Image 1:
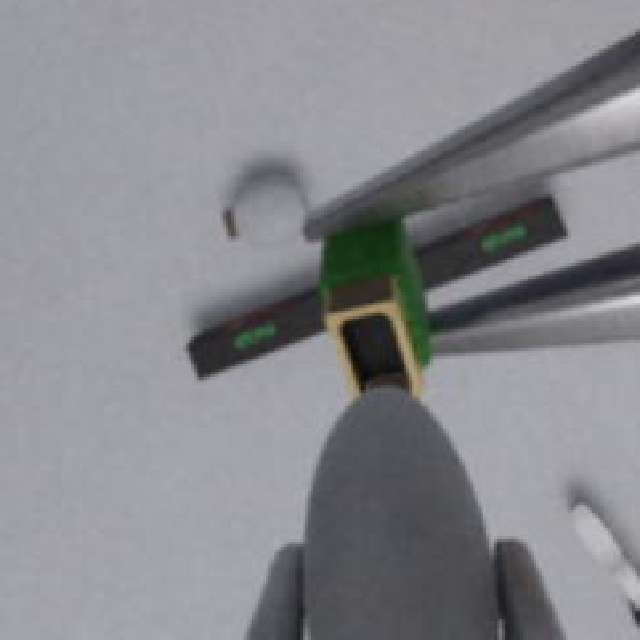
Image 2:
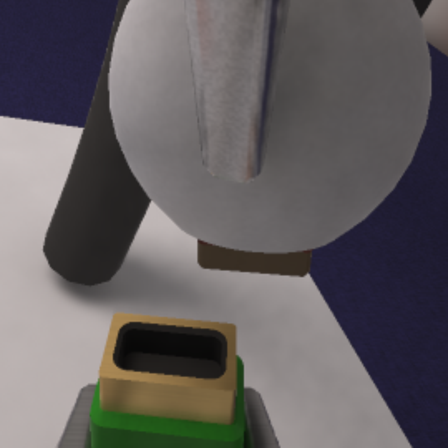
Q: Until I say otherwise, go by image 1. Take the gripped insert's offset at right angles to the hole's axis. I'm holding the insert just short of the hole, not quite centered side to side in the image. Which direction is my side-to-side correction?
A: Leftward.
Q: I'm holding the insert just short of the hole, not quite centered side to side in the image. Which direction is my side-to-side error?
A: Rightward.
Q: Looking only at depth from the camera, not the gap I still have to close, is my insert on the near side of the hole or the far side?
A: It's on the near side.
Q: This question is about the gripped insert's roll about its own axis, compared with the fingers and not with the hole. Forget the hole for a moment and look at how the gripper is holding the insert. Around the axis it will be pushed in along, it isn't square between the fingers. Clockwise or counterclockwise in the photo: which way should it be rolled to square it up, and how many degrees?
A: clockwise, 13.1 degrees
